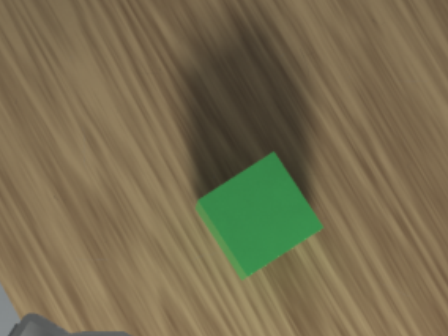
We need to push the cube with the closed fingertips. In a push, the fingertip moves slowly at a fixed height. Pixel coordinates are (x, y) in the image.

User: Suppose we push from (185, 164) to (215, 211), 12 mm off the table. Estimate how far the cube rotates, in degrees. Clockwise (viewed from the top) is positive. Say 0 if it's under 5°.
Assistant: -21
